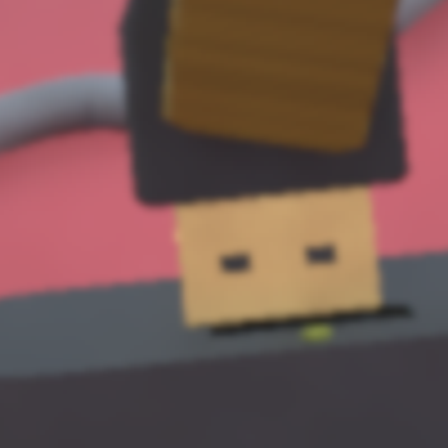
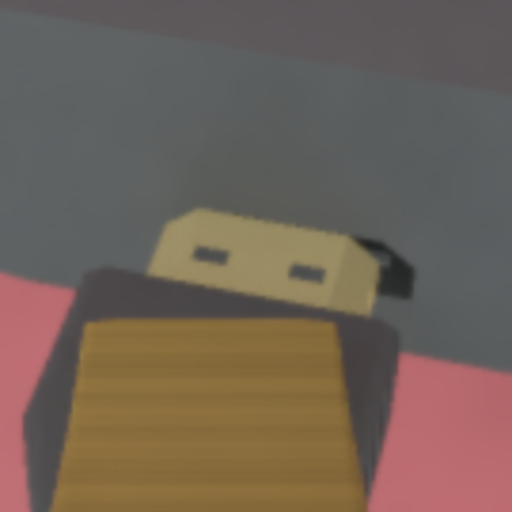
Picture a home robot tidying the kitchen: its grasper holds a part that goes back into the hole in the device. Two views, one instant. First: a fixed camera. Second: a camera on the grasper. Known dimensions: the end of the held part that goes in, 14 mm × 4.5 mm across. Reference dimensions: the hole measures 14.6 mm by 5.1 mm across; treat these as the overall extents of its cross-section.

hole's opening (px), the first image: (310, 318)
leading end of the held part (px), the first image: (282, 314)
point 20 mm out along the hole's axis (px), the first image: (286, 46)
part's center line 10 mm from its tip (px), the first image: (269, 176)
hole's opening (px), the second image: (303, 254)
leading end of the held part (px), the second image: (272, 246)
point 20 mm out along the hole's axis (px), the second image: (229, 502)
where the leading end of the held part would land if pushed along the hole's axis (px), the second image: (273, 242)
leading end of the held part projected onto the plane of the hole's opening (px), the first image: (282, 318)
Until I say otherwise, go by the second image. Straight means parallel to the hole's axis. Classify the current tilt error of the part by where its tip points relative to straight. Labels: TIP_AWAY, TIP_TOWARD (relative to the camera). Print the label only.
TIP_AWAY
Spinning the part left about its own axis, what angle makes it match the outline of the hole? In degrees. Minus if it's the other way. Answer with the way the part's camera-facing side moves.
0
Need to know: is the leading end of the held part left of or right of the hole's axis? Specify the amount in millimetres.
left, 2 mm
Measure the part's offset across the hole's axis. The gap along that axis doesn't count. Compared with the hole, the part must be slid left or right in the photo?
Right
